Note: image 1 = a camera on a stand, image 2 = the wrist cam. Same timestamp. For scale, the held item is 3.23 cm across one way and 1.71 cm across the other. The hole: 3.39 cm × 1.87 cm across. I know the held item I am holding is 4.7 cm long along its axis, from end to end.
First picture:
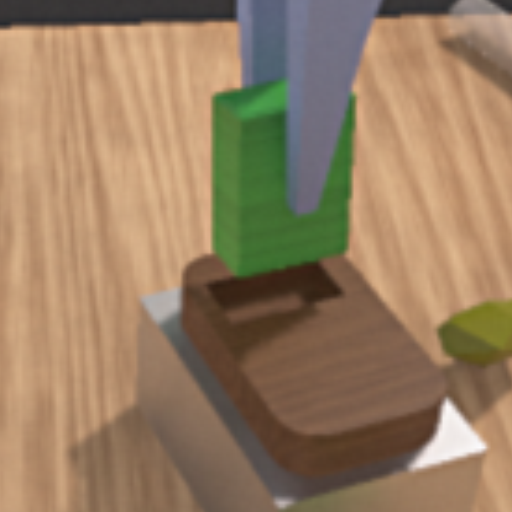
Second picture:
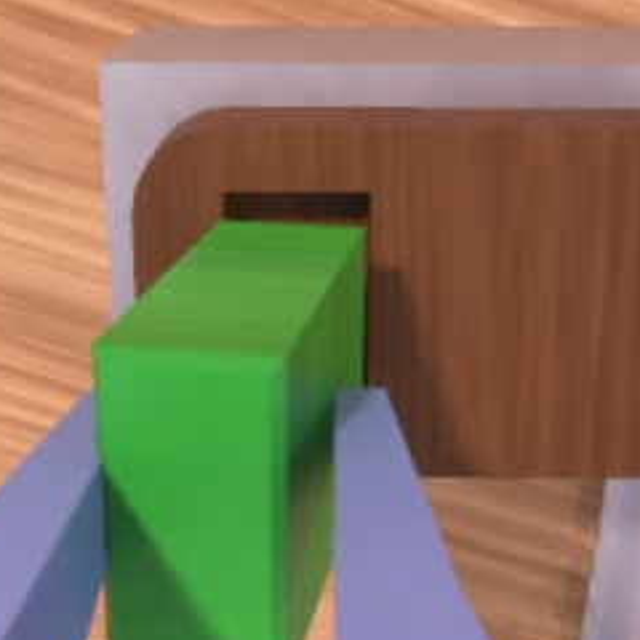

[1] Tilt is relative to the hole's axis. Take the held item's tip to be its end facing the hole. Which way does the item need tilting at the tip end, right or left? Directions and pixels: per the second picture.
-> Left
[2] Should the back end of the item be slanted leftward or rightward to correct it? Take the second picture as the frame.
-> It should be slanted rightward.
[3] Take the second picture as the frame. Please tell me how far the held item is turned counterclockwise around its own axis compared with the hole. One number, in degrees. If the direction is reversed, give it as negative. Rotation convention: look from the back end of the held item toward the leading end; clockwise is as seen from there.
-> 0
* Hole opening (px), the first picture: (274,289)
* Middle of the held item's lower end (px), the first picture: (279,254)
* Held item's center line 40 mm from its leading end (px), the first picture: (283,117)
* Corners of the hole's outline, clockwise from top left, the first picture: (203,283), (315,255), (346,295), (232,324)
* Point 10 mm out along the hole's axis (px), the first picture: (277,260)
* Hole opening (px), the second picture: (297,319)
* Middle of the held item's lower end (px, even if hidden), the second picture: (294,350)
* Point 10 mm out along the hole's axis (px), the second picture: (294,346)
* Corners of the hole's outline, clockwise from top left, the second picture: (222,191), (371,192), (367,439), (227,438)
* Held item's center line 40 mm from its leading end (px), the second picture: (209,493)
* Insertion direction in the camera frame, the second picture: [0.01, -0.32, 0.95]
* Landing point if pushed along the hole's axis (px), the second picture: (297,317)
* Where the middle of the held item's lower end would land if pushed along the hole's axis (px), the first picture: (275,289)
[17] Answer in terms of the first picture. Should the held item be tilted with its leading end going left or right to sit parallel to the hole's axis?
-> Left
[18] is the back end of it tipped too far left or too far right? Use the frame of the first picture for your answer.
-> left
